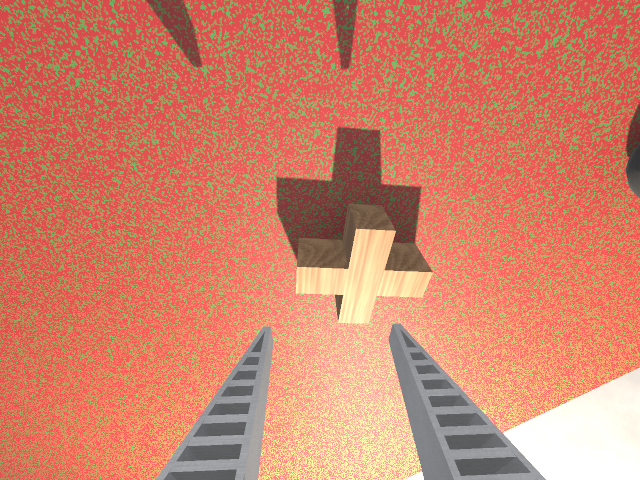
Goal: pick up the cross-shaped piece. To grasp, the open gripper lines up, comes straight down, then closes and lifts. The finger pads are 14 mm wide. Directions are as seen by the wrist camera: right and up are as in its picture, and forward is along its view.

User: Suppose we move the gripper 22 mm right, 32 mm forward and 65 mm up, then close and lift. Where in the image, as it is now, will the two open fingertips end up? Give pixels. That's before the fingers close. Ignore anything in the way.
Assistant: [315, 213] and [409, 212]

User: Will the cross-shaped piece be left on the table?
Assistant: No

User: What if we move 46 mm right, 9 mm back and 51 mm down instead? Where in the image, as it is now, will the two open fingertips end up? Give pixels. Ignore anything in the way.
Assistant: [365, 450] and [491, 445]

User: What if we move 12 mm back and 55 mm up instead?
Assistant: [267, 225] and [397, 223]

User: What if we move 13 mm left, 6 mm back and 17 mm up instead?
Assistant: [242, 305] and [367, 302]

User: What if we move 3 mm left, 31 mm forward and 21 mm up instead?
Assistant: [276, 282] and [372, 281]

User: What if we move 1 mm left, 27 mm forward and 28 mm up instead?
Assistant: [278, 272] and [376, 270]

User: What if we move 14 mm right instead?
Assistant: [300, 334] and [418, 331]

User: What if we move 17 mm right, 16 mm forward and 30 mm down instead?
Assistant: [307, 376] and [412, 373]
